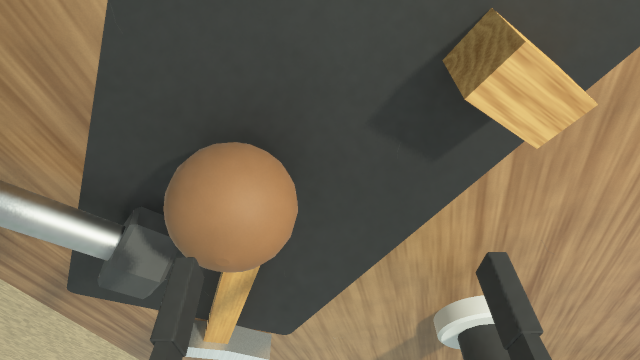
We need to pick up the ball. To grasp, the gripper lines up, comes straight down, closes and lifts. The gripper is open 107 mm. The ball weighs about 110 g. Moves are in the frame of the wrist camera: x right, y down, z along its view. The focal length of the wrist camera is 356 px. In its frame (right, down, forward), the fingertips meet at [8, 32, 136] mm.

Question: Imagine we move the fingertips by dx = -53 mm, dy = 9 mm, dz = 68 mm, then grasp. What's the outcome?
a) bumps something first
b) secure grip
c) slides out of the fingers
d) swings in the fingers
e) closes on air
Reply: c

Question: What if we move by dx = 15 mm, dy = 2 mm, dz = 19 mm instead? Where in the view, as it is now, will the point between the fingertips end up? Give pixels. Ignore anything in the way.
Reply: [373, 258]

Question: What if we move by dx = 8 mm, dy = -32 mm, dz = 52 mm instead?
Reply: [350, 181]

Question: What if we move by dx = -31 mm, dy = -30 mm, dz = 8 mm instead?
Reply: [262, 185]

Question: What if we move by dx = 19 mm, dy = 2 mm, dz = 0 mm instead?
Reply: [390, 270]
